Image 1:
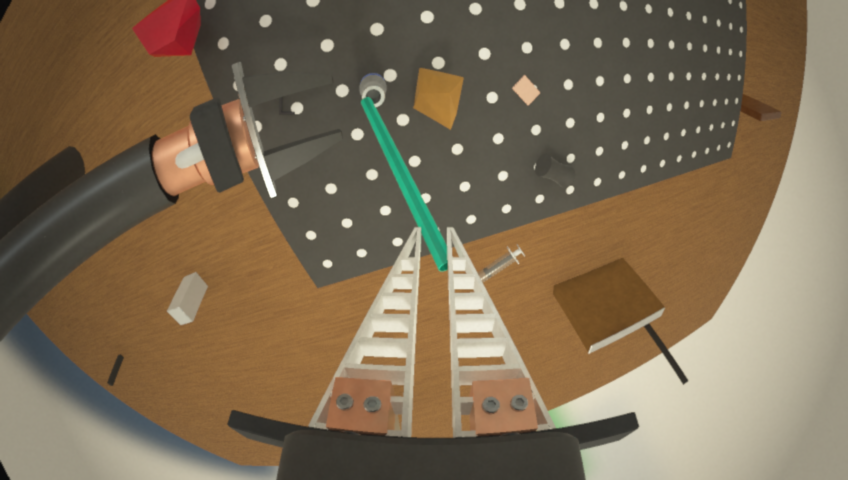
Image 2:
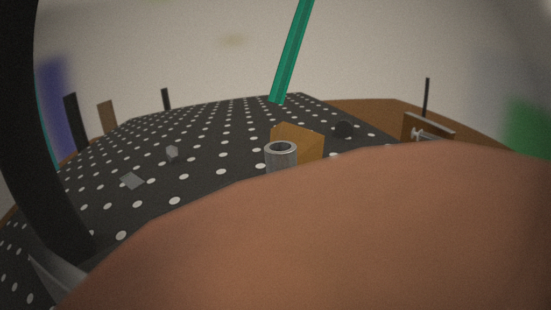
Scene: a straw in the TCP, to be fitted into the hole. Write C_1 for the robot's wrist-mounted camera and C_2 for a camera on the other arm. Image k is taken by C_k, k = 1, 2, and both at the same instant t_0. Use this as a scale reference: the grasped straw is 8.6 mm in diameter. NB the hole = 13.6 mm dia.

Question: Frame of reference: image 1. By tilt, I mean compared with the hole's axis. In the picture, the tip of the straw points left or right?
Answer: left
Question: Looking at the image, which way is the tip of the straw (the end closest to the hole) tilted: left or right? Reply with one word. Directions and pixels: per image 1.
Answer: left
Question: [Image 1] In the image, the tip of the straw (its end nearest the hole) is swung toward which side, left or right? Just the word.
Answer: left
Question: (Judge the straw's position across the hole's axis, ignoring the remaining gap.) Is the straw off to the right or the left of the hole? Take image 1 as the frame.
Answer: It's off to the left.
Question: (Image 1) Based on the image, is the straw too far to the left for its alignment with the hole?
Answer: Yes
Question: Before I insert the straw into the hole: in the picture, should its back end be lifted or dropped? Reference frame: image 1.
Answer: Lifted
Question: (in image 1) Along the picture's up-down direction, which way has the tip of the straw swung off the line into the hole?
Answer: Upward
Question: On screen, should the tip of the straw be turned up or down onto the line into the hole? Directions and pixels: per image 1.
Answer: down
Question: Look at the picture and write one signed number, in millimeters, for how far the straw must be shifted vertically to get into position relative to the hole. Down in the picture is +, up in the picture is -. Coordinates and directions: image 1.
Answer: +1.1 mm
